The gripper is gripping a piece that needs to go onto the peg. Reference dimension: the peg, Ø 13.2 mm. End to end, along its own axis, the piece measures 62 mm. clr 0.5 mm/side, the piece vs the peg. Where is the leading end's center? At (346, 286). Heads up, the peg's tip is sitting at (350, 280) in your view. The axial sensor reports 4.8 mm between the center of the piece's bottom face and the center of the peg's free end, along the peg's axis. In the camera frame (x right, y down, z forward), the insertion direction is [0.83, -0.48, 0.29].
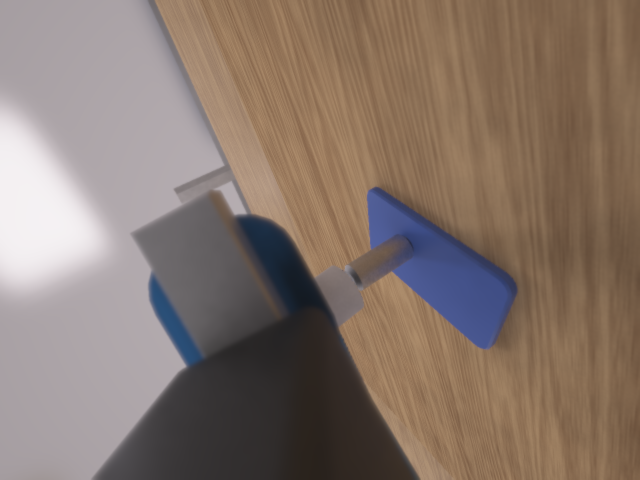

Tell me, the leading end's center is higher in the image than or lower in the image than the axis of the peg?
Lower

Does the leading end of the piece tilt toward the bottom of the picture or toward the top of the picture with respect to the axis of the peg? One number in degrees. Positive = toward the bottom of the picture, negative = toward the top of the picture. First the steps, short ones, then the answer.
Leading end at (346, 286)
10 mm back along its center line: (328, 300)
If it were straight, that would be at (327, 299)
The difference has a component of 1.6 px toward the bottom of the picture
At about 2.48 px/mm, that's 1.6 / 2.48 = 0.6 mm
Its rear end leans asin(0.6 / 10) = 3° that way, so its leading end points toward the top of the picture
Answer: -3

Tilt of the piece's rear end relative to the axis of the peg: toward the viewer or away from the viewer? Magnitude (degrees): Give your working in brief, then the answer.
Leading end at (346, 286)
10 mm back along its center line: (328, 300)
If it were straight, that would be at (327, 299)
The difference has a component of 0.1 px toward the viewer
At about 0.55 px/mm, that's 0.1 / 0.55 = 0.2 mm
Its rear end leans asin(0.2 / 10) = 1° that way, so its leading end points away from the viewer
Answer: Toward, 1°

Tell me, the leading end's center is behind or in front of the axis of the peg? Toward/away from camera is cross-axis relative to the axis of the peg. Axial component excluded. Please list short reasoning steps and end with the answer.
Leading end at (346, 286), peg at (350, 280)
Gap along the axis ≈ 4.8 mm
Pushed straight on, it lands at (356, 280)
Its miss has a component of 4.6 px toward the viewer
Scale that way ≈ 0.73 px/mm
Offset = 4.6 / 0.73 = 6.3 mm
Answer: In front
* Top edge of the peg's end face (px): (344, 271)
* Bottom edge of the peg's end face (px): (356, 289)
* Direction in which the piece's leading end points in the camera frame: [0.79, -0.53, 0.31]
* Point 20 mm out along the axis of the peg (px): (312, 304)
